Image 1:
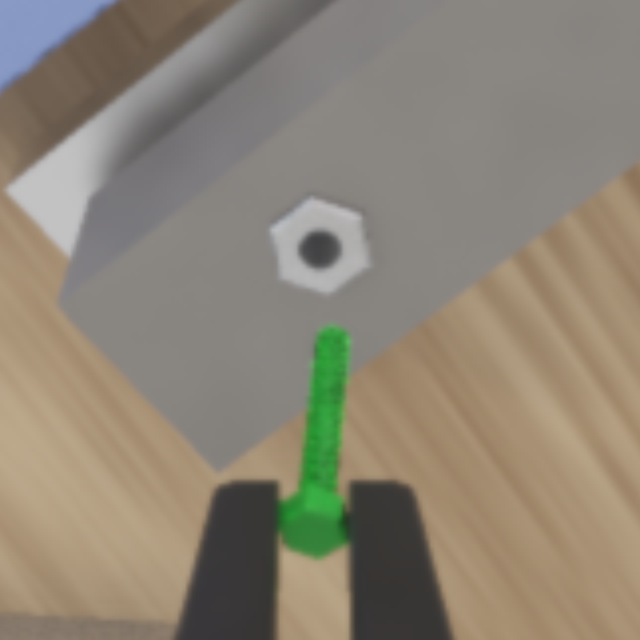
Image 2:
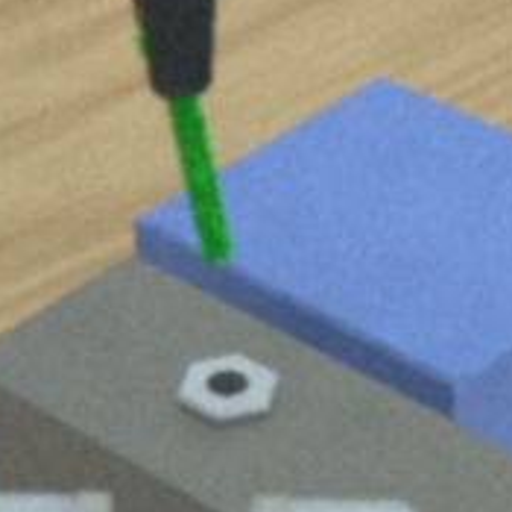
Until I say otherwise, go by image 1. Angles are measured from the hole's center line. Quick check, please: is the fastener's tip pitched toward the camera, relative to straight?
Yes
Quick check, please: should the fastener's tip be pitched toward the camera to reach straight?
No
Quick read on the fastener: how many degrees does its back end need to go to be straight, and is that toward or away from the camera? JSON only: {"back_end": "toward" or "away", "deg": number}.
{"back_end": "toward", "deg": 9}
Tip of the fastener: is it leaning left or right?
Right.
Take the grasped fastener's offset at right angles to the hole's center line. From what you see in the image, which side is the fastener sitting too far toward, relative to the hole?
The right
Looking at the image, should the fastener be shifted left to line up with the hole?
Yes
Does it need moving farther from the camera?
No.
